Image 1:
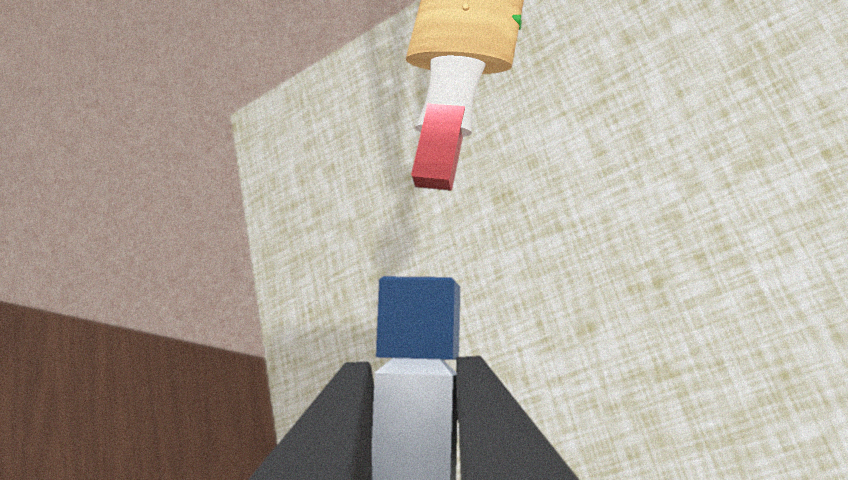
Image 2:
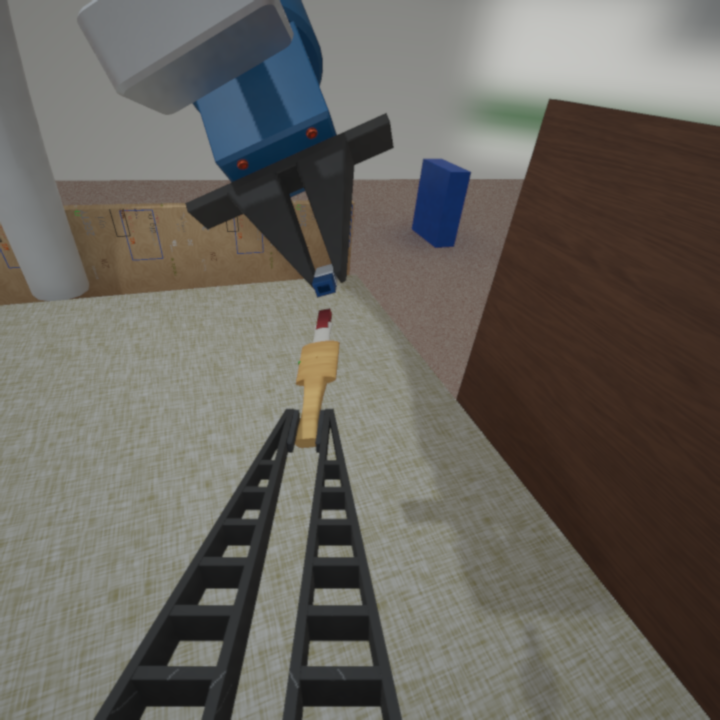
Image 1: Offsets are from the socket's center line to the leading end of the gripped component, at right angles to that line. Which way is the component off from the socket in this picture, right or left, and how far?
Right, 0.9 mm
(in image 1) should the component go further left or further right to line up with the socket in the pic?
further left
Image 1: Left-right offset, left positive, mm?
-0.9 mm
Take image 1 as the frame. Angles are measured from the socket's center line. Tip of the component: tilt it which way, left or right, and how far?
9° to the right
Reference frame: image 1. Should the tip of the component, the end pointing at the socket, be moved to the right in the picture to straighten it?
Yes
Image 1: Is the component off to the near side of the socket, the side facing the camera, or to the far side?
far
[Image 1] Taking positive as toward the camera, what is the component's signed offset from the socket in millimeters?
-5.1 mm
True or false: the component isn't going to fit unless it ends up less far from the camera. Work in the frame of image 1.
True
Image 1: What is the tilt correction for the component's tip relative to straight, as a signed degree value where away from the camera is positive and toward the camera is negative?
+16°
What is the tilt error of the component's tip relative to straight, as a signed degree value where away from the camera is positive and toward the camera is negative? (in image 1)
-16°
